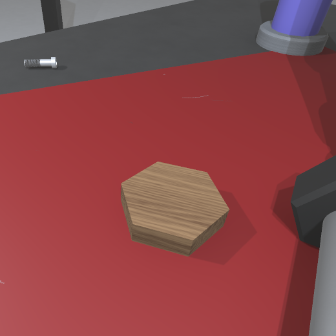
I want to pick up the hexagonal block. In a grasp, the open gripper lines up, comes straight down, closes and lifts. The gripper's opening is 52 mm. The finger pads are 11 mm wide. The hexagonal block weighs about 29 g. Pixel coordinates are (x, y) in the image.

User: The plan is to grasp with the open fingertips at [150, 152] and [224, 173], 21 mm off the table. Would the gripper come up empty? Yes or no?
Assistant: Yes
